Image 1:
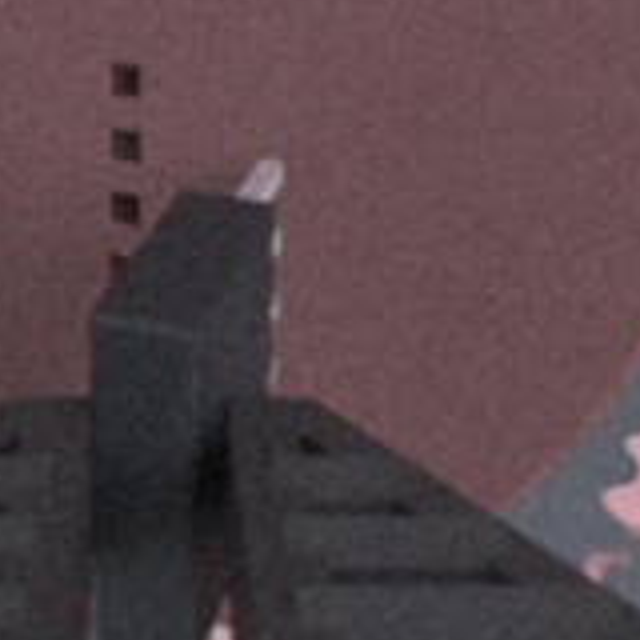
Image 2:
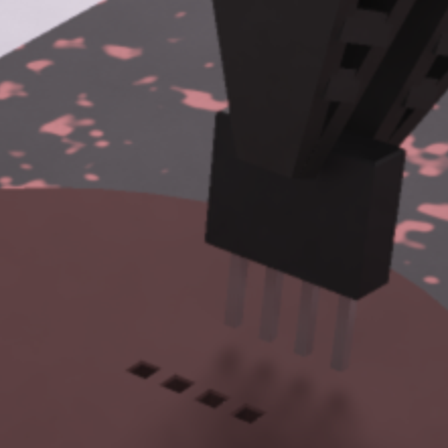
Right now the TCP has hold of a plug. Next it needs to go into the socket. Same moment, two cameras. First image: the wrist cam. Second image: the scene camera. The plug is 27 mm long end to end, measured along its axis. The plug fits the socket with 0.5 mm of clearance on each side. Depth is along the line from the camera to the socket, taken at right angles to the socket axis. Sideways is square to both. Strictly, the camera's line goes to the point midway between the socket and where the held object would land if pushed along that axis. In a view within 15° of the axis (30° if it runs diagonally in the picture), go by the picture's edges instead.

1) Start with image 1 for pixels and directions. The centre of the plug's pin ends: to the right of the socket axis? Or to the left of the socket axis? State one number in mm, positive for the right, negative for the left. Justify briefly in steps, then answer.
Leading end at [268, 269], socket at [122, 179]
Gap along the axis ≈ 2.0 mm
Pushed straight in, it lands at [277, 258]
Its miss has a component of 166.8 px to the right
Scale that way ≈ 13.88 px/mm
Offset = 166.8 / 13.88 = 12.0 mm
So: +12.0
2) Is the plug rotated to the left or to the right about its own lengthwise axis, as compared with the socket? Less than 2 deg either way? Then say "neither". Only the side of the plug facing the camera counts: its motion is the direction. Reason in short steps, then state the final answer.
Across its leading end, its midline runs from [257, 268] to [278, 271]
Matched to the socket, that would run from [257, 268] to [278, 271]
So it's rolled about 0°
So: neither
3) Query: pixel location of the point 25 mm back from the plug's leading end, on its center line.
[154, 475]
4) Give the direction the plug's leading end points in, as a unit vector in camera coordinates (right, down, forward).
[0.32, -0.29, 0.90]
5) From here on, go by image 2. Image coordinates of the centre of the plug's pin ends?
[285, 345]
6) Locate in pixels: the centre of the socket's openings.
[194, 391]
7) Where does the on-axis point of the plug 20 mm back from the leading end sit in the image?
[302, 188]
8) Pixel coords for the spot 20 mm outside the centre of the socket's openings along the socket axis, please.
[197, 237]
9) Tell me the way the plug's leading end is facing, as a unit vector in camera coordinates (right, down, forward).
[-0.01, 0.85, 0.53]
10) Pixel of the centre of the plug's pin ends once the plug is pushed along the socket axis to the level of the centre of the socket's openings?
[284, 359]
